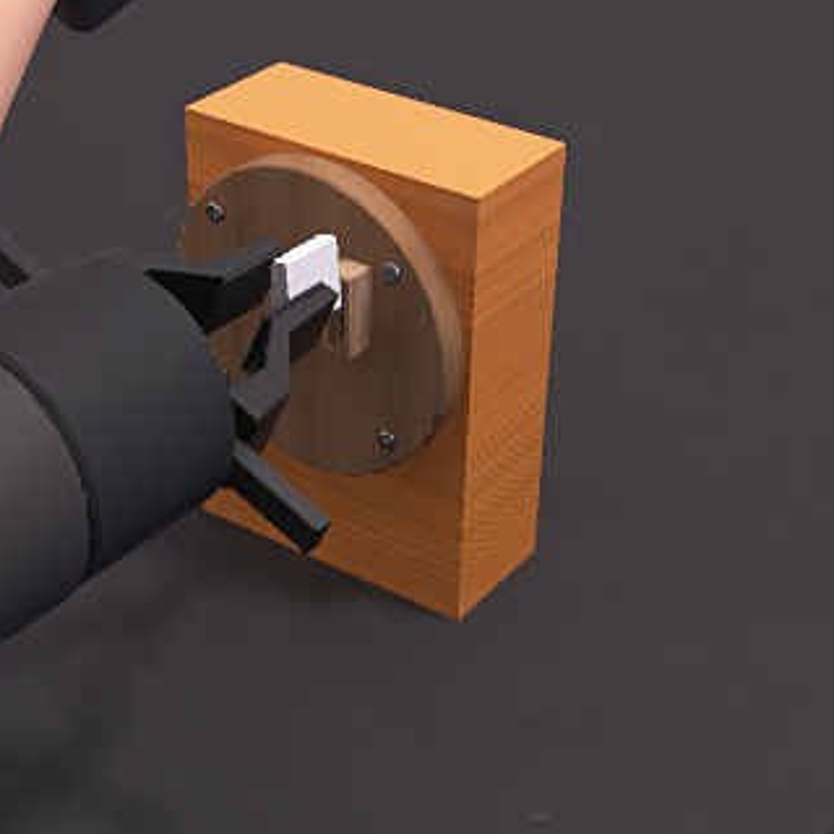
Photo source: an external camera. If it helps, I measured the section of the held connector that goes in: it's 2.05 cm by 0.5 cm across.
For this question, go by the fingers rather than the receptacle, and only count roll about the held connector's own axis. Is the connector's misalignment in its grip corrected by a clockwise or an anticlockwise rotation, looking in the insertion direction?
Clockwise
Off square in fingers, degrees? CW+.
-29°
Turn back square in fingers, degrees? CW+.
+29°
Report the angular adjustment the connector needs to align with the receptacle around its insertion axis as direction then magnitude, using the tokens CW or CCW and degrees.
CW 6
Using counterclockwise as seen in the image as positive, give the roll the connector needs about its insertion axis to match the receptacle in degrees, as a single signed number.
-6
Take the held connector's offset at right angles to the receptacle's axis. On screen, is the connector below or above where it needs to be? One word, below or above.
above
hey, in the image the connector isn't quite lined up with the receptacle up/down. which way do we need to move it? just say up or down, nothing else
down
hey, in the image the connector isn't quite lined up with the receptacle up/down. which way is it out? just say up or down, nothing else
up
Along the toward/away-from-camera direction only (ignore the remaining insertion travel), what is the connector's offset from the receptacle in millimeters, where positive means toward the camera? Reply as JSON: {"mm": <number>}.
{"mm": 15}
